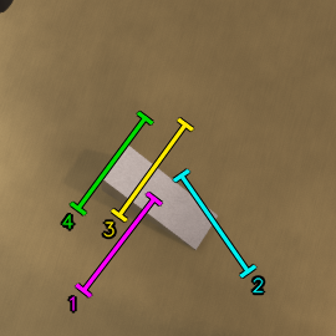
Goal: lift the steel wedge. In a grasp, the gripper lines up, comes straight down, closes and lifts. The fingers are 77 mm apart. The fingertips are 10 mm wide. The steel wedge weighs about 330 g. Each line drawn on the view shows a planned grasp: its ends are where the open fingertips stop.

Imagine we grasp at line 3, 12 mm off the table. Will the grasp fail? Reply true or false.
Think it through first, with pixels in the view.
Open fingertips: (119, 215) and (185, 124)
Way in: clear.
The fingers overlap it by 18 mm from their tips.
Width at the pads: 27 mm
Once gripped, the pads press on it about 5° from head-on.
Weight: about 330 g
Center of mass: (146, 190), 5 mm horizontally from the middle of where it's gripped
The pads can hold that.
Answer: false
